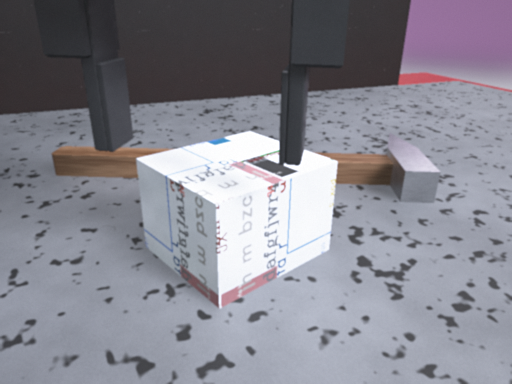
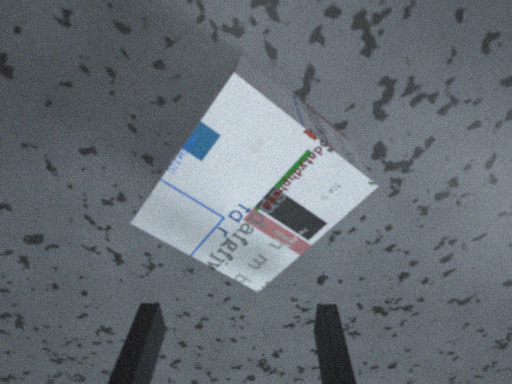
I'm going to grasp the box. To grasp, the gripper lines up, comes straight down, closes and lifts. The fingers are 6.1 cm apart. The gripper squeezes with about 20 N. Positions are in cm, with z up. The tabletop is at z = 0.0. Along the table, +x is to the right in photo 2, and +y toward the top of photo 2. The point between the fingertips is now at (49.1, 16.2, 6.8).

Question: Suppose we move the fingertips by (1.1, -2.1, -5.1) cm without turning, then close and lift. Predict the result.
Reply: The fingers miss it, and close on air.

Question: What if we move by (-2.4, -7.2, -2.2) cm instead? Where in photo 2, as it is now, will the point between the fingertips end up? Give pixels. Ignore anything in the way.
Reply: (204, 362)

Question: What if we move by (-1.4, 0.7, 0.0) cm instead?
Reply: (202, 304)

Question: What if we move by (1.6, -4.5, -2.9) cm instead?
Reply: (273, 323)

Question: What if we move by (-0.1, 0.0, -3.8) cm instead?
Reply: (242, 251)
